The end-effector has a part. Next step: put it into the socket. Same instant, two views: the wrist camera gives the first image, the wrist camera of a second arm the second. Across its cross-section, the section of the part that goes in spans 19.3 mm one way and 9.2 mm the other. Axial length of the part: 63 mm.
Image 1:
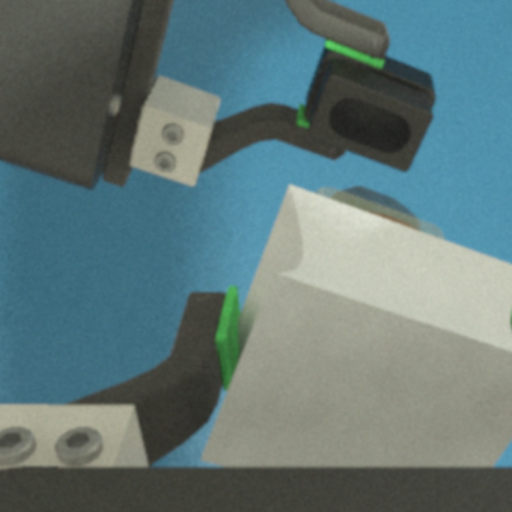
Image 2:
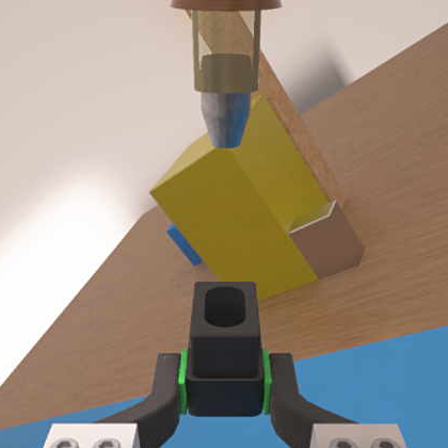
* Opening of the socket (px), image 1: (370, 126)
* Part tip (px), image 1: (372, 203)
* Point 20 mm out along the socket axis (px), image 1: (371, 163)
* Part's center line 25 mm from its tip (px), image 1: (373, 271)
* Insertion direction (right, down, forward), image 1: [-0.01, -0.61, 0.79]
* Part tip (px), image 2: (225, 140)
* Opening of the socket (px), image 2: (225, 305)
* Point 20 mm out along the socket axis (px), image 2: (225, 226)
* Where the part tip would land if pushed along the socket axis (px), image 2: (225, 305)
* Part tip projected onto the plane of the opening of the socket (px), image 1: (371, 127)
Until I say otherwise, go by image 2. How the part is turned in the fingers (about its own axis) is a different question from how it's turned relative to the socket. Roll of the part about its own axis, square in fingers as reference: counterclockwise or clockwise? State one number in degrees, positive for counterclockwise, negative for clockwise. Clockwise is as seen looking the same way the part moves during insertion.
-22
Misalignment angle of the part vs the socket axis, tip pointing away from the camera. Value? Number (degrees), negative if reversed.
1
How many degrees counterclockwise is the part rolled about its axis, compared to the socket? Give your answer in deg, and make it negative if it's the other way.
0
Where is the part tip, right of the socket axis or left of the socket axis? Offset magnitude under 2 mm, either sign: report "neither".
neither
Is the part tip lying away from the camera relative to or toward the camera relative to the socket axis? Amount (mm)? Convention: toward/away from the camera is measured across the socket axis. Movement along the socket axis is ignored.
0 mm
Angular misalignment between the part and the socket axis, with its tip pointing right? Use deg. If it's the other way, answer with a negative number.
0
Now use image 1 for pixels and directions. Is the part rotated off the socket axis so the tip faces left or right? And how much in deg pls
Right, 1°
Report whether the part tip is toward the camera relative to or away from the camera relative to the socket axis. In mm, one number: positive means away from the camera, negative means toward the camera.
0
